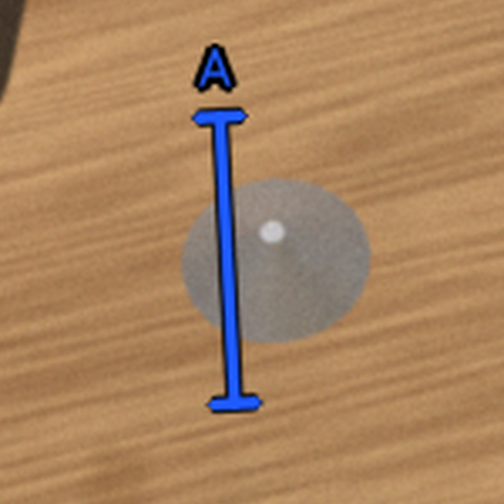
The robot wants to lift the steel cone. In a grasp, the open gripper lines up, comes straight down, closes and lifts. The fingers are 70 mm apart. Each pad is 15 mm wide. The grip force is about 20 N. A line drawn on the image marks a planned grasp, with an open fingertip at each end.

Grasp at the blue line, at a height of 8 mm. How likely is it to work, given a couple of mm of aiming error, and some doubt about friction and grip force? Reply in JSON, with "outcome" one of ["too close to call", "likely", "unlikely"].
{"outcome": "unlikely"}
